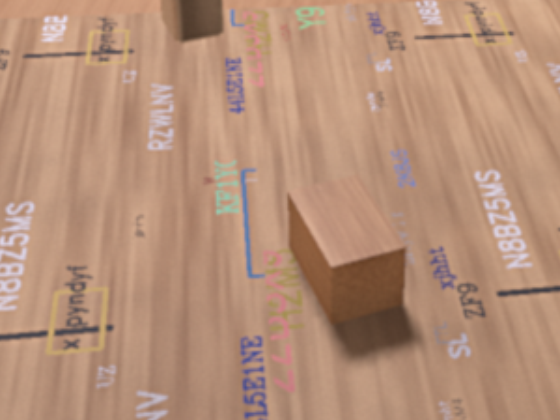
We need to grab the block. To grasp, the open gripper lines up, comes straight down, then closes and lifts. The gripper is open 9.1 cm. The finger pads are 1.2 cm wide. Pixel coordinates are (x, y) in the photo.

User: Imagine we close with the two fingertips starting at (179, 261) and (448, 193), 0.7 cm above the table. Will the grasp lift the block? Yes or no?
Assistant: Yes
